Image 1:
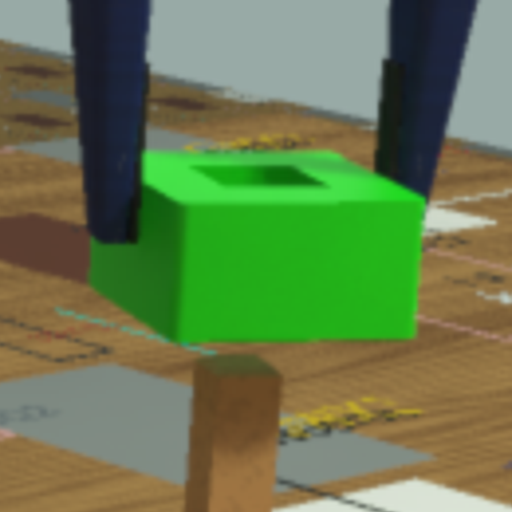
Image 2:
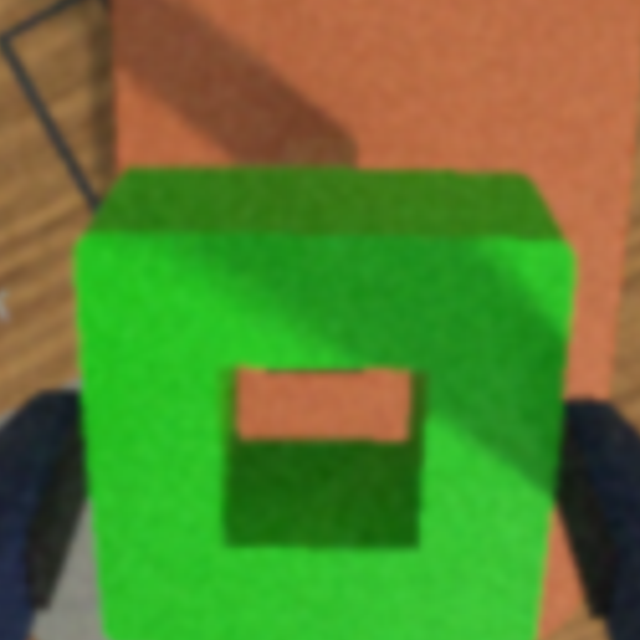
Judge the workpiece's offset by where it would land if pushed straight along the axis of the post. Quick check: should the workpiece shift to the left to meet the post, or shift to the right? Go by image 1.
It should shift to the left.
